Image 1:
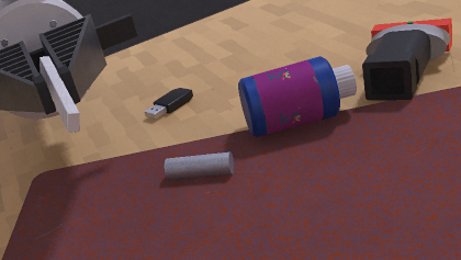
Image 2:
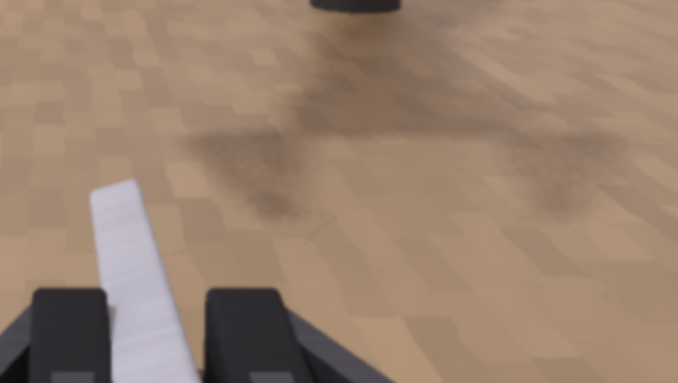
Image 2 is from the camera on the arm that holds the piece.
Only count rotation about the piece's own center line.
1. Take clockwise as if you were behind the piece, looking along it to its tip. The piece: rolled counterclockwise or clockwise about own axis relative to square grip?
Counterclockwise
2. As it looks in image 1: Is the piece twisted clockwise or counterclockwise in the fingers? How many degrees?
16 deg clockwise
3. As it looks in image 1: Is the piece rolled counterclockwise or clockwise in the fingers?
Clockwise
